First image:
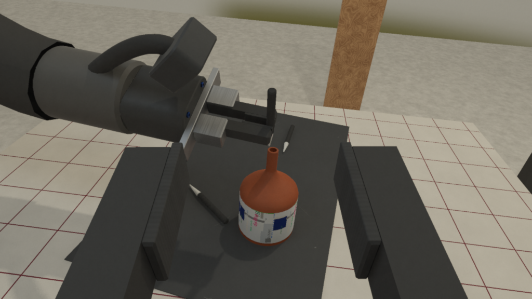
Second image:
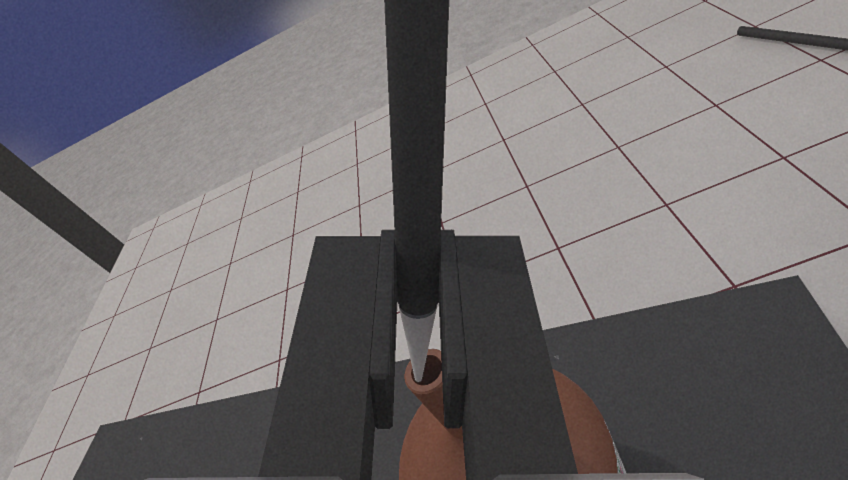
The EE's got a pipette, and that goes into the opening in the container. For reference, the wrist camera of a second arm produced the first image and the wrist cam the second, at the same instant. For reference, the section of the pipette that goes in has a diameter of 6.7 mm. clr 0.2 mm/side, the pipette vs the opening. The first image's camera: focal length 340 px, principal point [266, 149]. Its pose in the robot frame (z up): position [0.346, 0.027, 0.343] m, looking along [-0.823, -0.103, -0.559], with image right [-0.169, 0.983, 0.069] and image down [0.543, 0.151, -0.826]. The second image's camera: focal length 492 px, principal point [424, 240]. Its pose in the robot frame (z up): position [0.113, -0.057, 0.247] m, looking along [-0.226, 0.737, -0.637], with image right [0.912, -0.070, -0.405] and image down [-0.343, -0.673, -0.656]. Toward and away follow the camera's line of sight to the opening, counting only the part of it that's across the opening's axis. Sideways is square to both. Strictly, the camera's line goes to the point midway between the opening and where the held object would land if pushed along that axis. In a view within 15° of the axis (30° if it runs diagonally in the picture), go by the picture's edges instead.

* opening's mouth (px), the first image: [273, 149]
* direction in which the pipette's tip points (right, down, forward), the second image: [-0.01, 0.76, 0.65]
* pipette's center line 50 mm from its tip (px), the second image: [417, 163]
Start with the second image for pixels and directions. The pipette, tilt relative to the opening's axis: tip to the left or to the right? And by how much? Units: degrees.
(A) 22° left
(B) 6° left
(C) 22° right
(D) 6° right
A
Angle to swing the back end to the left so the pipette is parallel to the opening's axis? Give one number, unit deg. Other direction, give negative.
22
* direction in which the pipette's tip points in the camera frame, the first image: [-0.02, 0.52, 0.85]
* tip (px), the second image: [418, 378]
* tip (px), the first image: [269, 145]
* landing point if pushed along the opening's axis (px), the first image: [268, 149]
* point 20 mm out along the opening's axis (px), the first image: [274, 131]
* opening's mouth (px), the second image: [426, 369]
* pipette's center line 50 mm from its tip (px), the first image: [270, 112]
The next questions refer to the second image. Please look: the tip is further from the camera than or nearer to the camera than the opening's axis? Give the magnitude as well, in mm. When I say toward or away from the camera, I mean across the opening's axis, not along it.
nearer, 3.4 mm
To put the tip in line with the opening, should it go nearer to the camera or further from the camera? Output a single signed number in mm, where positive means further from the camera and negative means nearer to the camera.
3.4
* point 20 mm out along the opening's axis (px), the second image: [382, 316]
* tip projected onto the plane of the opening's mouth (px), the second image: [426, 387]
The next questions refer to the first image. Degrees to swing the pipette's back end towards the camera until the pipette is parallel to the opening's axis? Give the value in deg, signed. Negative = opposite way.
-24
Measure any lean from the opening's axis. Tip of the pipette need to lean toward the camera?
Yes
